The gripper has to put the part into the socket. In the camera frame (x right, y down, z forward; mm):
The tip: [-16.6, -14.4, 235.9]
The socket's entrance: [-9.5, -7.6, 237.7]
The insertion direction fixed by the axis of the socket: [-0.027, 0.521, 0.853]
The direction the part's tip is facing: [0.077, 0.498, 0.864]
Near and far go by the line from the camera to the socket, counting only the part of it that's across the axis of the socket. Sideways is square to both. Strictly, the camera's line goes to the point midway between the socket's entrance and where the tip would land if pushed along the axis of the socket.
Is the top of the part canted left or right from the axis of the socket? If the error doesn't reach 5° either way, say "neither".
Left

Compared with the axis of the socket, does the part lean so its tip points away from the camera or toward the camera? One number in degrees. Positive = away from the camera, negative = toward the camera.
+1

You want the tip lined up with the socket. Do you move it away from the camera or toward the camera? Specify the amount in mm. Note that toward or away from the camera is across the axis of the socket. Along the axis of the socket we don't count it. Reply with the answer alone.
5.3 mm toward

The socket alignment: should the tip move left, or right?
Right
